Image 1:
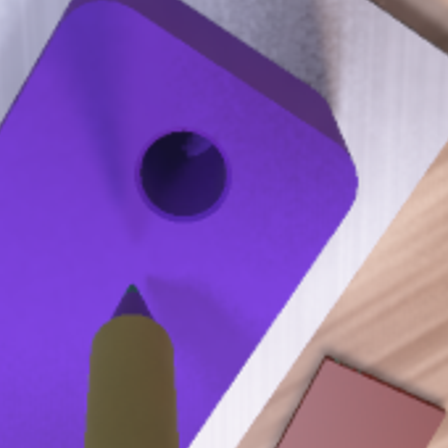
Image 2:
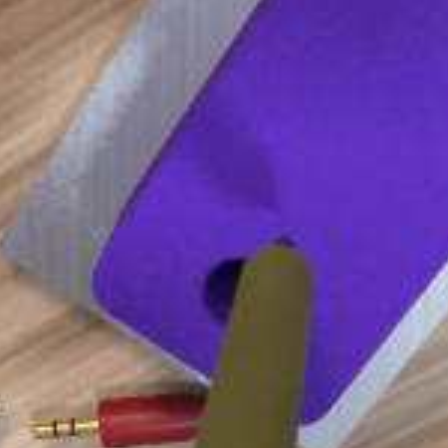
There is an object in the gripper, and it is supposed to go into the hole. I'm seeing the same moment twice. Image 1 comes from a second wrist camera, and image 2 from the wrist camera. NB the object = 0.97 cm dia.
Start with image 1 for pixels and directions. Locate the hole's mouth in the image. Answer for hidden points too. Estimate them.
(183, 175)
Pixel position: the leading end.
(132, 287)
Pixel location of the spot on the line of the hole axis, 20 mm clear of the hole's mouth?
(183, 217)
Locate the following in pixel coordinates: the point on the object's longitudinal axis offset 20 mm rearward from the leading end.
(132, 345)
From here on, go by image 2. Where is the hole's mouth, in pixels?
(239, 295)
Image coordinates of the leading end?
(286, 235)
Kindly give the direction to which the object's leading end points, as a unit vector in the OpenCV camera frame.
[0.10, -0.39, 0.92]
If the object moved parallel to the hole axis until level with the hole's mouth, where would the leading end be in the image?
(287, 219)
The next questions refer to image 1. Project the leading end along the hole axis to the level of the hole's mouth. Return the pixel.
(134, 267)
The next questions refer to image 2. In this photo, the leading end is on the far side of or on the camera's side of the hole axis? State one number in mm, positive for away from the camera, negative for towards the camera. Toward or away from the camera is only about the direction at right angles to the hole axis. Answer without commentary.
-13
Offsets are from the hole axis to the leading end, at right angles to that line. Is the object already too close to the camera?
Yes
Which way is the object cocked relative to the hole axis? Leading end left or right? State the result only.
right
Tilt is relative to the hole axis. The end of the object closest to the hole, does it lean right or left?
It leans right.
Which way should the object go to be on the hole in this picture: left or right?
left
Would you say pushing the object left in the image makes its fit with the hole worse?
No
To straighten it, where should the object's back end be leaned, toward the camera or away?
It should be leaned away from the camera.
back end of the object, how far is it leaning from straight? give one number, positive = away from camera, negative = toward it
-2°
